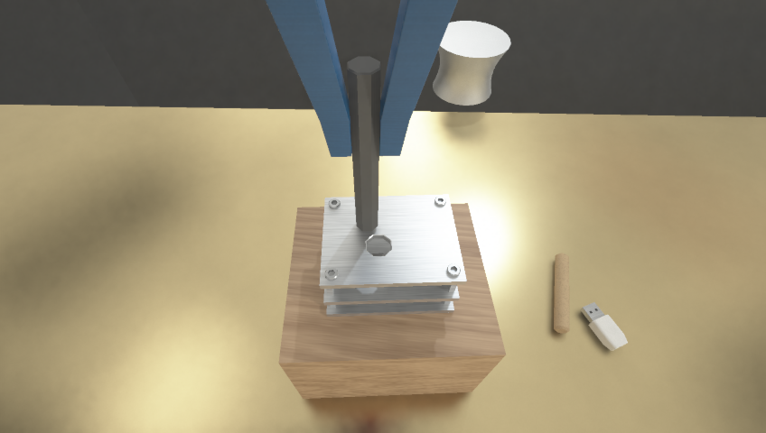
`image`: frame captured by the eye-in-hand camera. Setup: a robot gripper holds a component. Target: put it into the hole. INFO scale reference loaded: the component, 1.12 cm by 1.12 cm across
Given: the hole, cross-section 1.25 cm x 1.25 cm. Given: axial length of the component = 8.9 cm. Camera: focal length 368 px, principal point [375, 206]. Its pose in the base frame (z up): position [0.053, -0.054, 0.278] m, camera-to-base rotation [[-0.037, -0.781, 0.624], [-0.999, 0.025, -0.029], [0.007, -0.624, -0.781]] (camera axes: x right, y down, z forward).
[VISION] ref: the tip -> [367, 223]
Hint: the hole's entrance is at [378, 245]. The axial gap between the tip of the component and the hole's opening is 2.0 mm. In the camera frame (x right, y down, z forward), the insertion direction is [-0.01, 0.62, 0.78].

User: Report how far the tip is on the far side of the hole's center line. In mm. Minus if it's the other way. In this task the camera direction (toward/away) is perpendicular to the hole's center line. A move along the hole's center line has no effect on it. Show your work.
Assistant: Tip at [367, 223], hole at [378, 245]
Gap along the axis ≈ 2.0 mm
Pushed straight in, it lands at [367, 225]
Its miss has a component of 19.8 px away from the camera
Scale that way ≈ 1.6 px/mm
Offset = 19.8 / 1.6 = 12.4 mm
=> 12.4

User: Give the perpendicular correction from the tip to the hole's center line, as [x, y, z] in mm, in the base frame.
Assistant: [-12.5, -5.5, 0.0]

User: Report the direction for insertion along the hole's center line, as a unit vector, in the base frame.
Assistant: [0.00, 0.00, -1.00]

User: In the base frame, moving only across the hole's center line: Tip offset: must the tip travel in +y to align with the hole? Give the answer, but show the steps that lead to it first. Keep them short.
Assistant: Move right ≈ 6.0 mm, along [-0.03, -1.00, 0.00]
Move away from the camera ≈ -12.3 mm, along [1.00, -0.03, 0.00]
y: 6.0 × -1.0 + -12.3 × -0.03 = -5.6 mm
=> no

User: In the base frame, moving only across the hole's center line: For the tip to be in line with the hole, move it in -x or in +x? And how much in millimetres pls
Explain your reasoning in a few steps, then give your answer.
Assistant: Move right ≈ 6.0 mm, along [-0.03, -1.00, 0.00]
Move away from the camera ≈ -12.3 mm, along [1.00, -0.03, 0.00]
x: 6.0 × -0.03 + -12.3 × 1.0 = -12.5 mm
=> -x, 12.5 mm

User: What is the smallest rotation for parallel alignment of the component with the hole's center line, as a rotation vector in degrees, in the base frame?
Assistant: [0, 0, 0]

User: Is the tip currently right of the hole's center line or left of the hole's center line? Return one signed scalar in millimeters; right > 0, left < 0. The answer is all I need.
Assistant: -6.0

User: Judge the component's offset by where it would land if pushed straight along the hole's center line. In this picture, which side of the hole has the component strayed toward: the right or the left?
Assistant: It has strayed toward the left.
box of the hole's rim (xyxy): [366, 234, 391, 255]
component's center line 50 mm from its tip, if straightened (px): [365, 152]
